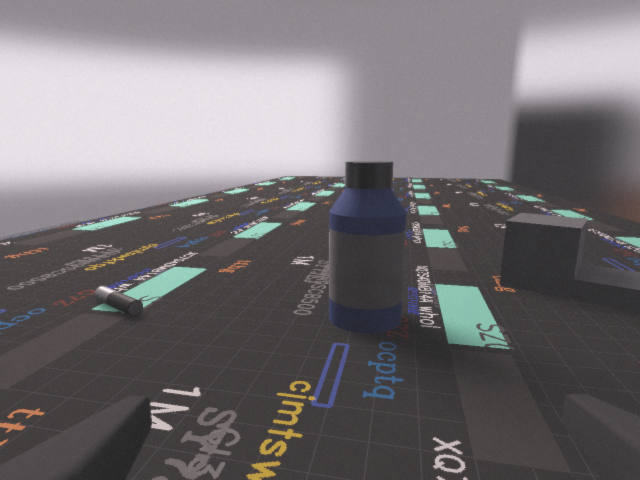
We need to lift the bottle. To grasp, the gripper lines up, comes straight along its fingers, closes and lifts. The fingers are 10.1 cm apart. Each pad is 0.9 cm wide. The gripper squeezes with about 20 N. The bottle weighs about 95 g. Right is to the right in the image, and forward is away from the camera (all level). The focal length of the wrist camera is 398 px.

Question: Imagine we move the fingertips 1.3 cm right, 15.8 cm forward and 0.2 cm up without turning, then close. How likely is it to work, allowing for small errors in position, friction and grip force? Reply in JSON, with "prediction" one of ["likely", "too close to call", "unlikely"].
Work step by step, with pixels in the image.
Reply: Open fingertips: (274, 246) and (434, 246)
Their height above the table: 4.5 cm
Way in: clear.
The fingers overlap it by 3.1 cm from their tips.
Width at the pads: 4.5 cm
Once gripped, the pads press on it head-on.
Weight: about 95 g
Center of mass: (366, 253)
The pads can hold that.
Answer: {"prediction": "likely"}

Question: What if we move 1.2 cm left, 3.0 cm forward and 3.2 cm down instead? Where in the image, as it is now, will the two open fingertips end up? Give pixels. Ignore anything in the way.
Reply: (162, 437) and (461, 436)

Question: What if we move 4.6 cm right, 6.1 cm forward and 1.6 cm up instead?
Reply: (331, 273) and (592, 272)
